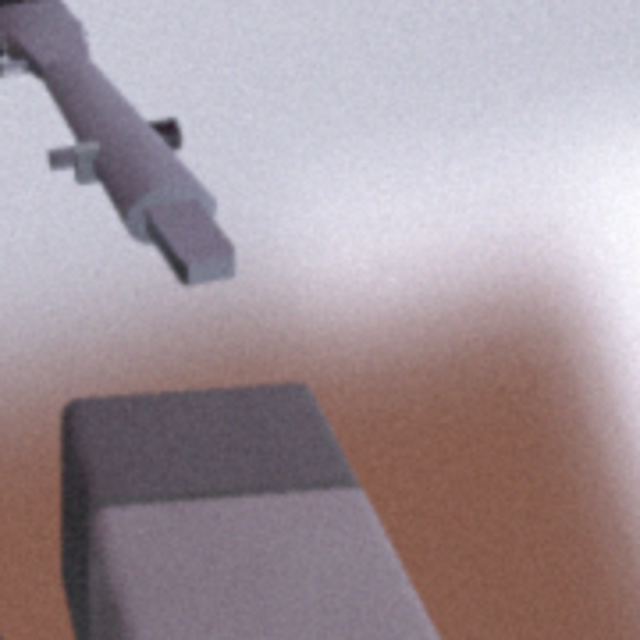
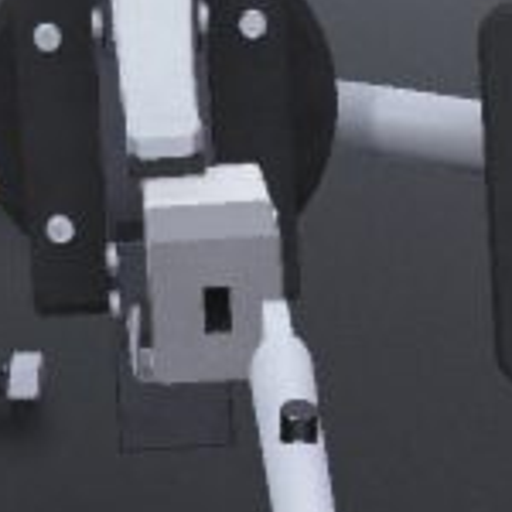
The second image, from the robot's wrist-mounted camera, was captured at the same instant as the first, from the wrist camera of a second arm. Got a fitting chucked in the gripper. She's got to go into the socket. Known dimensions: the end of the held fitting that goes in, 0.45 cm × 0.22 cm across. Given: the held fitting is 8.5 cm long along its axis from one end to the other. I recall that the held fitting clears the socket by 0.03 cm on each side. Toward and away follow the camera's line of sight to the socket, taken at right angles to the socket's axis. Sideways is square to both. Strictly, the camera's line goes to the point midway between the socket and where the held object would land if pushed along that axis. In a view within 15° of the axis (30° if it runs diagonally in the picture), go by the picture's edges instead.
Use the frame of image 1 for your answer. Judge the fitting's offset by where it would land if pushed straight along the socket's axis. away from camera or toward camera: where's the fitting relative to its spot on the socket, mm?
toward camera, 1.7 mm
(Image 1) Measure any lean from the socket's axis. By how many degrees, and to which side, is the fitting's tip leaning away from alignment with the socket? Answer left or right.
6.4 degrees, right
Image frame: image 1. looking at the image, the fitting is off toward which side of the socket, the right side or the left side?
the right side
